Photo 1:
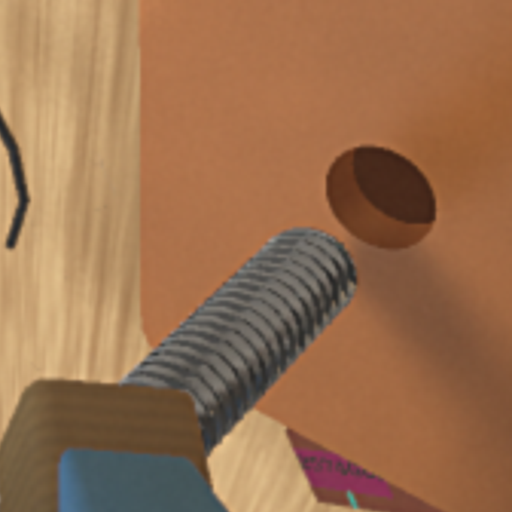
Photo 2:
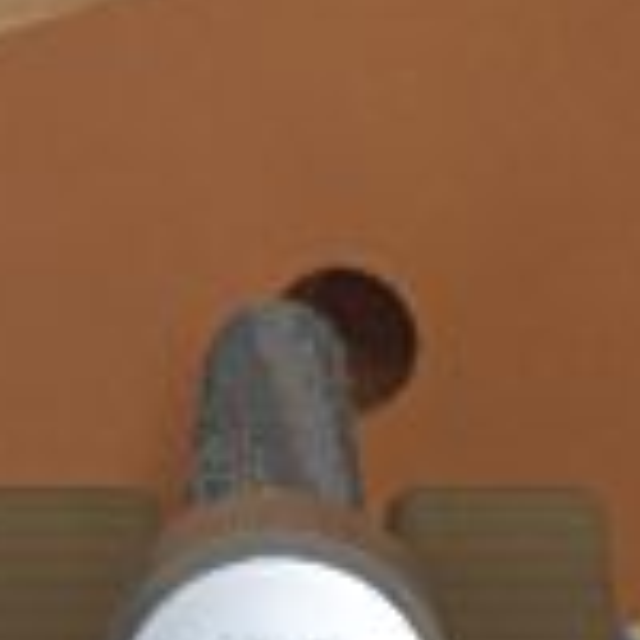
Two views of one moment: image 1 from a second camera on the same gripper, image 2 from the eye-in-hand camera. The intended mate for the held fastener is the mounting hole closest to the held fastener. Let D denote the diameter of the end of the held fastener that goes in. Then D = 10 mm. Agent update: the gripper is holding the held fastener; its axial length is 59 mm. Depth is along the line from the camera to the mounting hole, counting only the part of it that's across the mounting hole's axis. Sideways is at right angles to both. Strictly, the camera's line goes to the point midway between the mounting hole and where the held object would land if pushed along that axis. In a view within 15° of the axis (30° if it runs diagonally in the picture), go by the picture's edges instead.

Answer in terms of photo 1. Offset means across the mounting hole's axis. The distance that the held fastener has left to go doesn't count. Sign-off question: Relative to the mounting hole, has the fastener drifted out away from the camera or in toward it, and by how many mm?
Out away from the camera, 3.1 mm

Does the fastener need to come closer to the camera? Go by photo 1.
Yes.
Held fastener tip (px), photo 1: (310, 270)
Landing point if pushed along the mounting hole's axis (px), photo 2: (298, 342)
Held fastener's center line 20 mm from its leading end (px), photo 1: (204, 376)
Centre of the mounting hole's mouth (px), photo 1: (378, 199)
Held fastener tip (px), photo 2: (275, 364)
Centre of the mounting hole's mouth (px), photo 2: (340, 343)
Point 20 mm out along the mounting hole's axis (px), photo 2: (290, 397)
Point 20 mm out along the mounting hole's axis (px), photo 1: (251, 315)

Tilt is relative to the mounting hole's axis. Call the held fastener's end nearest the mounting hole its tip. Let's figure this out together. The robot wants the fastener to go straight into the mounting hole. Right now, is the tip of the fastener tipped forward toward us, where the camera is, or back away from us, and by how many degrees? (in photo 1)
Back away from us, 12 degrees.

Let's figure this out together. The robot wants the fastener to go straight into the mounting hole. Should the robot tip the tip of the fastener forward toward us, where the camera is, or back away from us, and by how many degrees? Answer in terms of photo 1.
Forward toward us, 12 degrees.
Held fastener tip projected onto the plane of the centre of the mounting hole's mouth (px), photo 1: (365, 220)
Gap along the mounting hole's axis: 9.1 mm
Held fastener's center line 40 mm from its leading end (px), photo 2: (275, 561)
